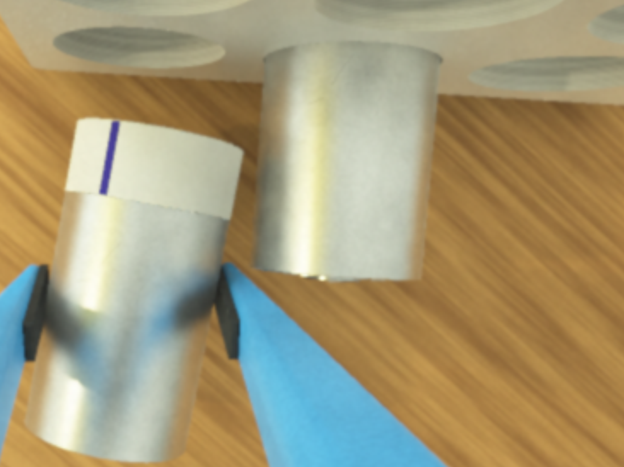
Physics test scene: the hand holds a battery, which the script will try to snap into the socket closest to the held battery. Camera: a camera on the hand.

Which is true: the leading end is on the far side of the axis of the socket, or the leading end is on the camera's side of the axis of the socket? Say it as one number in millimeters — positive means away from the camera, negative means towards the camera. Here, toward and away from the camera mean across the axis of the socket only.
-0.6
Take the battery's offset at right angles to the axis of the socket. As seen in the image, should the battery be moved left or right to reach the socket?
Left
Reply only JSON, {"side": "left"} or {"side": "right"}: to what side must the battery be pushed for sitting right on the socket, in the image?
{"side": "left"}
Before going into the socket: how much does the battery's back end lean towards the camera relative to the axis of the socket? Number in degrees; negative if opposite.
-0.3
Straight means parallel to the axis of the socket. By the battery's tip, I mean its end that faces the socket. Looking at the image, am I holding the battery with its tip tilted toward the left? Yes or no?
No
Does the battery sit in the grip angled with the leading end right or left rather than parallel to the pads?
Right
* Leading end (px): [160, 136]
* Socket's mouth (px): [138, 49]
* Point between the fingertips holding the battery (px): [130, 279]
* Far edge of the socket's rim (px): [138, 67]
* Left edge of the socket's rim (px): [53, 44]
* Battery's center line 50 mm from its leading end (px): [114, 382]
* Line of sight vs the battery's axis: 83.6 degrees
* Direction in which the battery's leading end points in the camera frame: [0.18, -0.98, -0.08]
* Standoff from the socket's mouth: 16.6 mm
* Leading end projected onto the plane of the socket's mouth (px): [165, 50]
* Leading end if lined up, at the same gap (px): [133, 134]
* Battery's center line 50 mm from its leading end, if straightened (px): [144, 386]
